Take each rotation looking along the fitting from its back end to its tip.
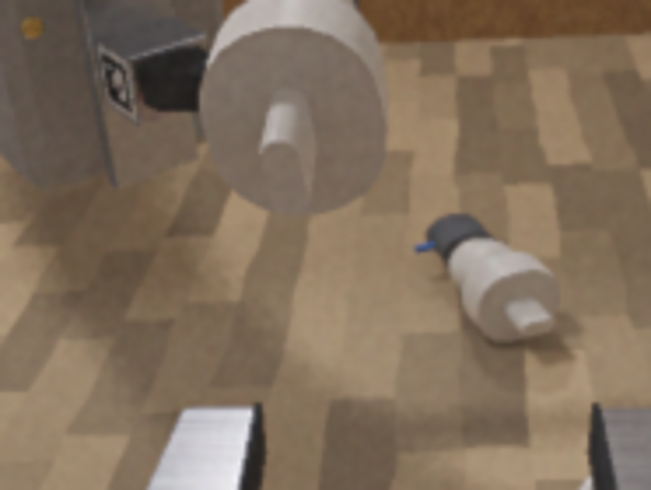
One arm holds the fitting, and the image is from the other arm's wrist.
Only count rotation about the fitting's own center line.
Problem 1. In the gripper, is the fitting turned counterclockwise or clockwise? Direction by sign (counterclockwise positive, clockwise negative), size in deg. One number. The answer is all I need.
-6
